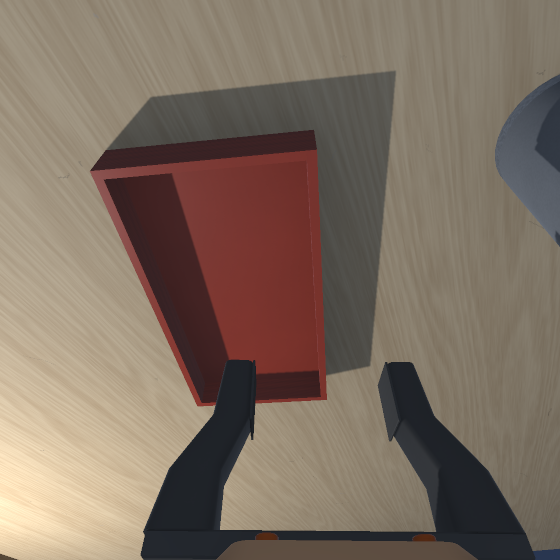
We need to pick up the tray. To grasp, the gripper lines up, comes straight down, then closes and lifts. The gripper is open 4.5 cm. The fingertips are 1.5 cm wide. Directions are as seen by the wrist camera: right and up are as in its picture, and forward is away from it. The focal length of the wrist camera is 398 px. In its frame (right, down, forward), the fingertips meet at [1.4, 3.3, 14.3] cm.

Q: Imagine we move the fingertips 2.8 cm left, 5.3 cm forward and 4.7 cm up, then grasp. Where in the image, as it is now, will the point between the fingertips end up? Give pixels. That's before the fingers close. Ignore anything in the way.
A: [251, 252]

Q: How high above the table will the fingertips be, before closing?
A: 0.9 cm

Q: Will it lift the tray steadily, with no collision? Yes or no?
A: No
